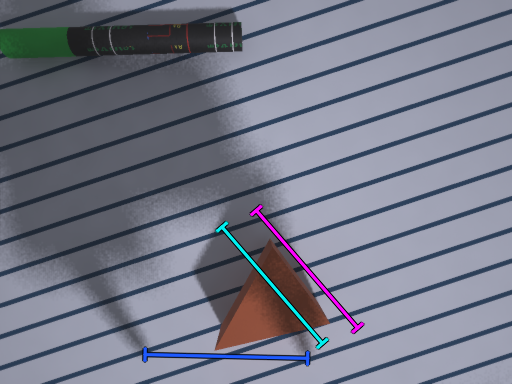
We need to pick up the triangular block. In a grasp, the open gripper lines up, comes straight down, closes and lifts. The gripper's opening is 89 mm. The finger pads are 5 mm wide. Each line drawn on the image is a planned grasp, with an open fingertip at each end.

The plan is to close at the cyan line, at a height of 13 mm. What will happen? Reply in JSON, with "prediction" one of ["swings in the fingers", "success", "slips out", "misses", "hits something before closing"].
{"prediction": "success"}

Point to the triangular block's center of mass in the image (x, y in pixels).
(270, 297)
